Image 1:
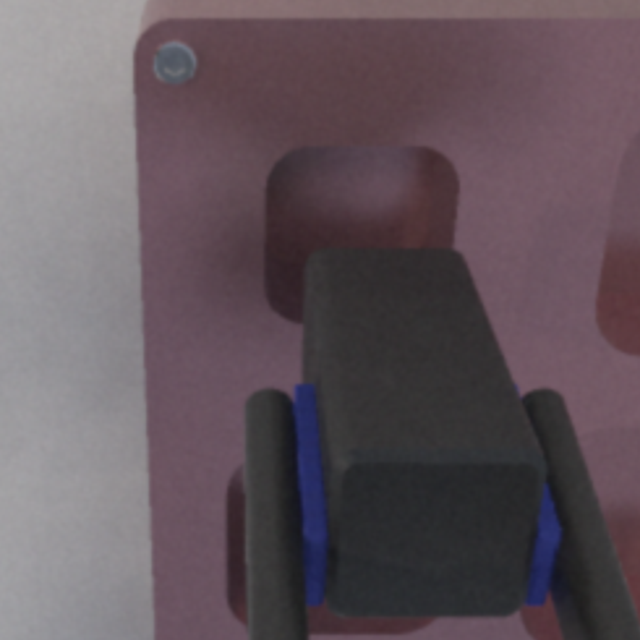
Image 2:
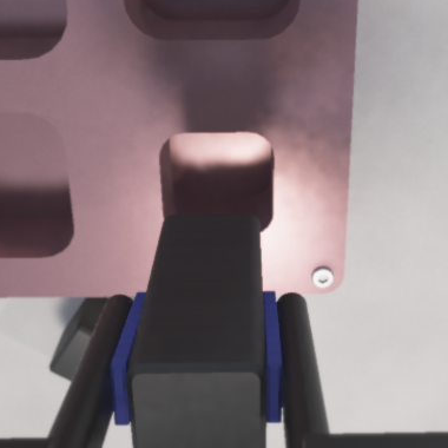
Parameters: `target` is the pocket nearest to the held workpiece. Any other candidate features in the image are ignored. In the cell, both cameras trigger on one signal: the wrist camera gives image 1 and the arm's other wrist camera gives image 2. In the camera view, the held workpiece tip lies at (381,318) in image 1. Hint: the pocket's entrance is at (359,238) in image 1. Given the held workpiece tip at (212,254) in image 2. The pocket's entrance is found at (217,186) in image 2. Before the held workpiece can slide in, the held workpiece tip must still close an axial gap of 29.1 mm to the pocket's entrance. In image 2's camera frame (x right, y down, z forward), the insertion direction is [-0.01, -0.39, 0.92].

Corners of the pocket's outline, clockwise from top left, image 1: (266,145), (463,145), (445,324), (263,324)
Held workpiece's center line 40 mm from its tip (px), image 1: (424,505)
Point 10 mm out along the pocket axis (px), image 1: (366,267)
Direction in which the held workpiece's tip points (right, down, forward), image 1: [0.00, -0.53, 0.85]
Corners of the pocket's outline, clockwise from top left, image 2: (157,133), (274,132), (274,236), (164,237)
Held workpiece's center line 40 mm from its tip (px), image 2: (200,393)
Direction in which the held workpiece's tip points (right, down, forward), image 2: [-0.02, -0.39, 0.92]
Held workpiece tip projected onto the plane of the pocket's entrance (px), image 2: (218,193)
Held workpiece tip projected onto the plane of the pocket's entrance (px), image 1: (359,227)
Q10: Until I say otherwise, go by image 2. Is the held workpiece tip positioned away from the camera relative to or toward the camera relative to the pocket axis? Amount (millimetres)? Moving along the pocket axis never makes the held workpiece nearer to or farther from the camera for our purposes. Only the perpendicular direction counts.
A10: Away, 1.7 mm
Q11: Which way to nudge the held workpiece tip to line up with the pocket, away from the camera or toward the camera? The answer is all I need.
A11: Toward
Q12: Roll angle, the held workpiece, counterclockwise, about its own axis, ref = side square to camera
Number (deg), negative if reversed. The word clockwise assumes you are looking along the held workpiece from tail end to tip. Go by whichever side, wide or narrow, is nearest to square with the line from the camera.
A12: 6
